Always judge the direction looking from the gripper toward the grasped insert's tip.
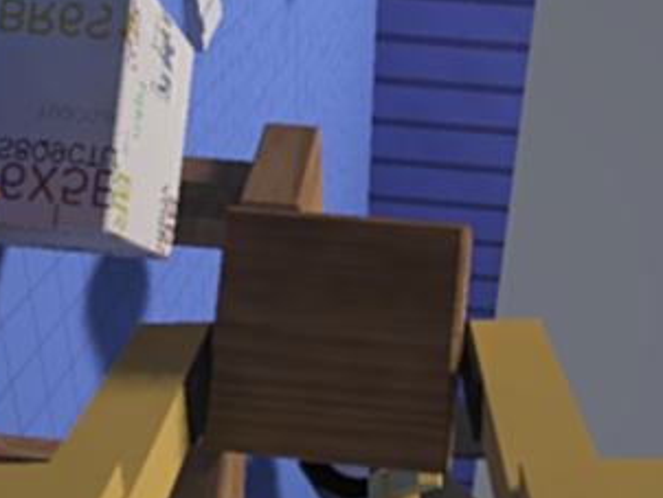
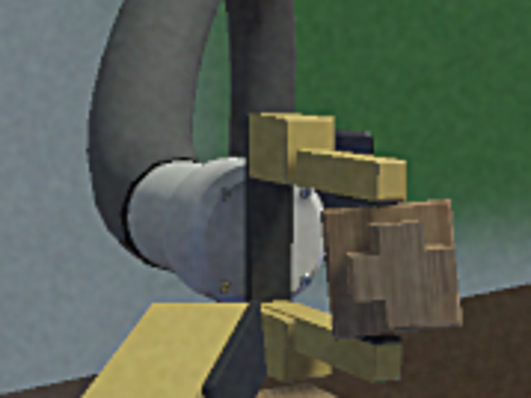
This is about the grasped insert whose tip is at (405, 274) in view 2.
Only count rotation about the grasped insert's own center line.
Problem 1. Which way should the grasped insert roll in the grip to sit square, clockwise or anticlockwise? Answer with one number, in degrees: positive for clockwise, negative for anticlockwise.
-6

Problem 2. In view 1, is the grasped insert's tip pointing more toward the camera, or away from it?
away
